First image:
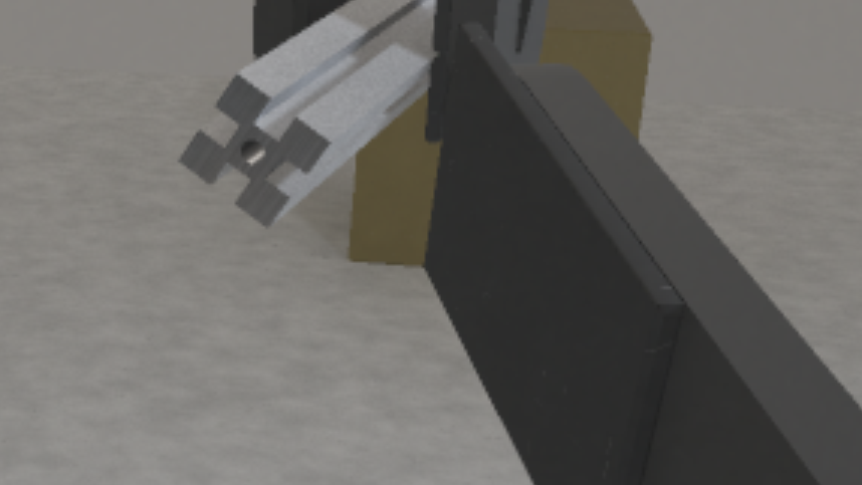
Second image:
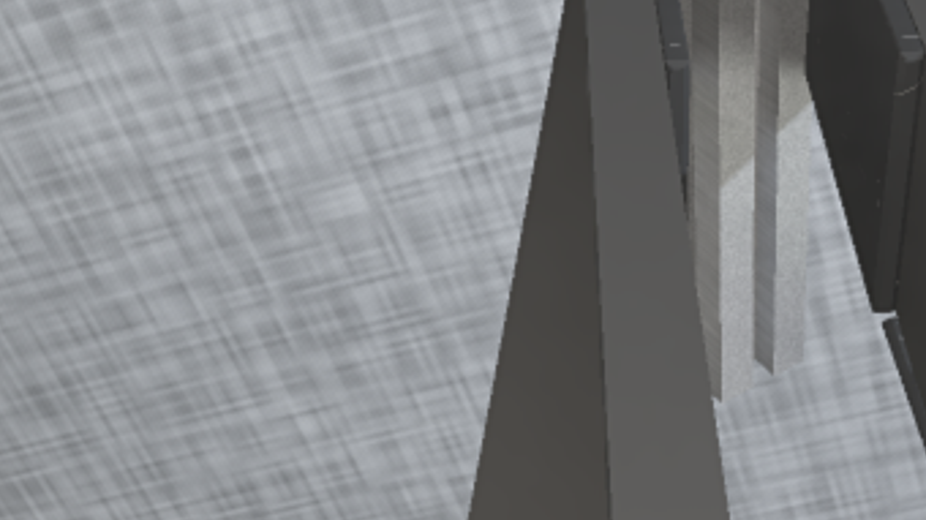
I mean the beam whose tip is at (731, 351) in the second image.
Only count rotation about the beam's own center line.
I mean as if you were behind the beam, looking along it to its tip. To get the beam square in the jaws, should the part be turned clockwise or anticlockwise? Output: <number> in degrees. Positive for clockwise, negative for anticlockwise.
31
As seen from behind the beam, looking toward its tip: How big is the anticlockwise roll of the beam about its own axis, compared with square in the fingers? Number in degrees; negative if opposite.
31
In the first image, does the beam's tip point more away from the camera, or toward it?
toward
